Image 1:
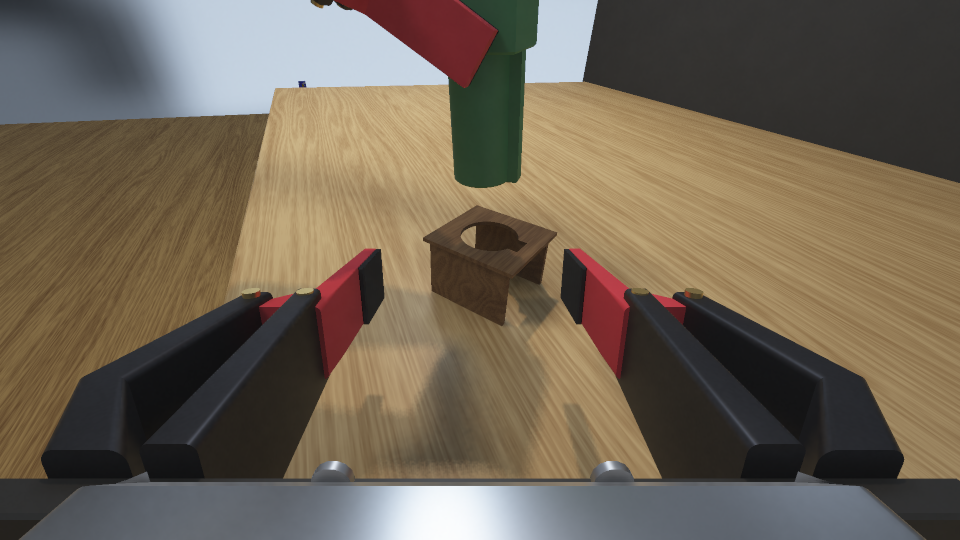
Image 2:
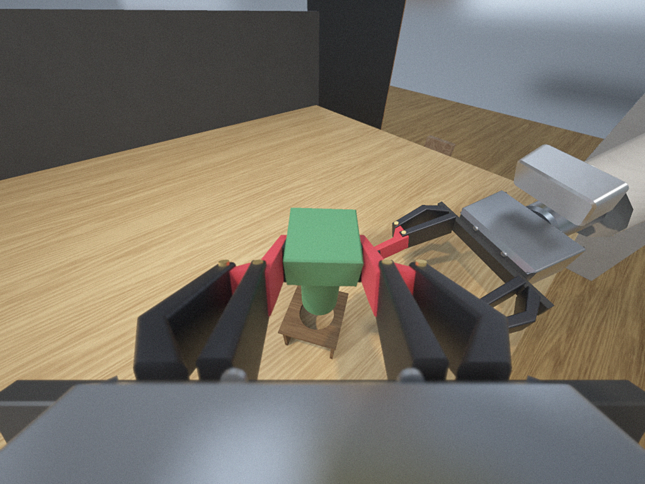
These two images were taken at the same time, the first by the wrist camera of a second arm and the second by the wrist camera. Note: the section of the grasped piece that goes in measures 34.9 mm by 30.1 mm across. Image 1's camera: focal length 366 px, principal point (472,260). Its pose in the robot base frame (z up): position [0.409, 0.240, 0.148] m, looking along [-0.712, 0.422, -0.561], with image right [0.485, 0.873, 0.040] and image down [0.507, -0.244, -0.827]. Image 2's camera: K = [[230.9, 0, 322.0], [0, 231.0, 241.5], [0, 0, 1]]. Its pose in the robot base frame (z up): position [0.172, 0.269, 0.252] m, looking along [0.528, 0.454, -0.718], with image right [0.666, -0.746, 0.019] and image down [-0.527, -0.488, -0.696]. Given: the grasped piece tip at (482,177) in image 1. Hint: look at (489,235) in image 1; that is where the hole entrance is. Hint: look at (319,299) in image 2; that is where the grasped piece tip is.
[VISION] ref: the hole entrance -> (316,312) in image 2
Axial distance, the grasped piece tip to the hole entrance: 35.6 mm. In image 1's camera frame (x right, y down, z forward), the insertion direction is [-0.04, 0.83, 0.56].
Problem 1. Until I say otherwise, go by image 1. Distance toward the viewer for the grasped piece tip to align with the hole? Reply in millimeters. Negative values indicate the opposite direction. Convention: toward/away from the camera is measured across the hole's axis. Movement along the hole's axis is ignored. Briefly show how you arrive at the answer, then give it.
Image 1: tip at (482,177), hole at (489,235)
Image 2: tip at (319,299), hole at (316,312)
Let g be the gap along the axis, d the offset away from image 1's camera, and s the offset to the right in image 1
s ≈ -6.1 mm
In image 1 it looks 30.4 mm out along the axis: 0.87 g + 0.5 d + 0.01 s = 30.4
In image 2 it looks 2.3 mm across the axis (right is positive): -0.97 d - 0.25 s = 2.3
Solving: g = 35.5 mm, d = -0.8 mm
=> -0.8

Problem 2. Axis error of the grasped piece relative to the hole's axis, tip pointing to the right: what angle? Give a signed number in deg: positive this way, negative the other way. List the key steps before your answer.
Tip at (482,177)
50 mm back along its center line: (480,73)
If it were straight, that would be at (488,74)
The difference has a component of 7.9 px to the left
At about 2.18 px/mm, that's 7.9 / 2.18 = 3.6 mm
Its top leans asin(3.6 / 50) = 4° that way, so its tip points to the right
=> 4

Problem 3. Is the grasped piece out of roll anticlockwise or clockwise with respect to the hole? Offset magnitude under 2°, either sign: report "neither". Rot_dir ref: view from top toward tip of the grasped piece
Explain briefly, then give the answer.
Across its tip, its midline runs from (454,175) to (512,180)
Matched to the hole, that would run from (458,172) to (508,183)
So it's rolled about 16° anticlockwise
=> Anticlockwise

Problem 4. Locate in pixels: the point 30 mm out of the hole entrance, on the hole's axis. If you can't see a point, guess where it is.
(493,187)

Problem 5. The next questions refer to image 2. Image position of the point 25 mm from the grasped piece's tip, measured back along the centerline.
(320,284)

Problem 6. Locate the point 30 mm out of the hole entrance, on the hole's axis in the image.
(316,296)

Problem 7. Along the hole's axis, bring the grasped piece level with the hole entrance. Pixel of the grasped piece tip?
(319,318)

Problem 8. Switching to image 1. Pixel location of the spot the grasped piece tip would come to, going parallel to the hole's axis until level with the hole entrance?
(479,235)
